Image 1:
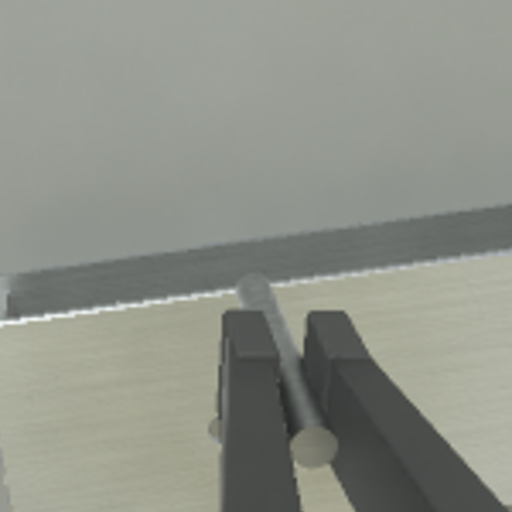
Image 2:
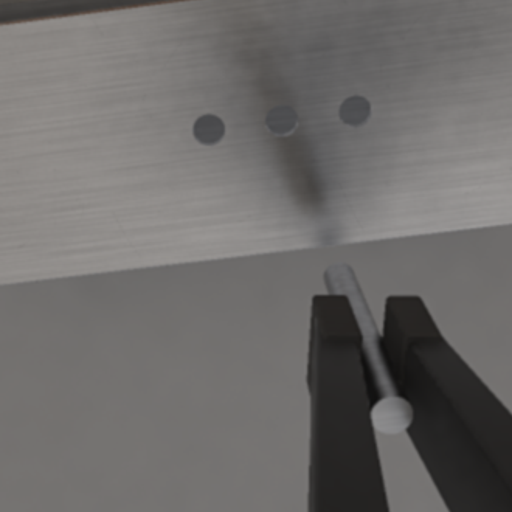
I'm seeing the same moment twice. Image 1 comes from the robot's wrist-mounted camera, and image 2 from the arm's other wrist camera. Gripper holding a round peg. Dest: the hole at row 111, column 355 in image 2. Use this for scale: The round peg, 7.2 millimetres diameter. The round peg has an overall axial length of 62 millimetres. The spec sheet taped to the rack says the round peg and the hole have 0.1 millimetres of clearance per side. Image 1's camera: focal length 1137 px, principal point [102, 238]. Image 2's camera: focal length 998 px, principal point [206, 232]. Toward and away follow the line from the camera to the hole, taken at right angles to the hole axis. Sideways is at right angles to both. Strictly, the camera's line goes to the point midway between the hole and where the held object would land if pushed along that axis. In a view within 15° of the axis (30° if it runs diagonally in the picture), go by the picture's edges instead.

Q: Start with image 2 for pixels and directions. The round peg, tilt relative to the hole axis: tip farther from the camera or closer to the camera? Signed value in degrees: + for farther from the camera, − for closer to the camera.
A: 1.1
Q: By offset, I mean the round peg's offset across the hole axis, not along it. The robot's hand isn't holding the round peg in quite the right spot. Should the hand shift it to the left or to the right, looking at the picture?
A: It should shift it to the right.
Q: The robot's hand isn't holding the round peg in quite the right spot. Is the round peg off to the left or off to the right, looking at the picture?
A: It's off to the left.
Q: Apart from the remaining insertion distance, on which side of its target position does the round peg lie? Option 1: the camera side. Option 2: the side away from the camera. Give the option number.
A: 2
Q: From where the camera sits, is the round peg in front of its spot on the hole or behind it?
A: behind
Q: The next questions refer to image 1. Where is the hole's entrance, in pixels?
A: [225, 429]
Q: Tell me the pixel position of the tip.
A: [253, 290]
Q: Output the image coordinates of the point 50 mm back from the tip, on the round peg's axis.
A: [299, 410]
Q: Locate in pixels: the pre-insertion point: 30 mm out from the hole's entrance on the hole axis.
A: [247, 502]
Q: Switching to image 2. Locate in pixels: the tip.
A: [338, 277]
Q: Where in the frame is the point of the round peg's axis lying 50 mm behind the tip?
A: [379, 382]
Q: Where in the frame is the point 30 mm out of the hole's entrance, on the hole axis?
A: [376, 151]
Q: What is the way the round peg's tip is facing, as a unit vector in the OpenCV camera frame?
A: [-0.02, -0.34, 0.94]
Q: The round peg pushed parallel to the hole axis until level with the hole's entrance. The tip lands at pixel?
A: [333, 260]
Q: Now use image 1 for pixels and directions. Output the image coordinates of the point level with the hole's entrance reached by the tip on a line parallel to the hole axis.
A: [245, 273]
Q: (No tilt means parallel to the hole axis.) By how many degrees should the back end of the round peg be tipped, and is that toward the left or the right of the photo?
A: 1.8°, toward the right.
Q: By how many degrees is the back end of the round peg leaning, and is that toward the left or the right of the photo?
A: 1.8°, toward the left.
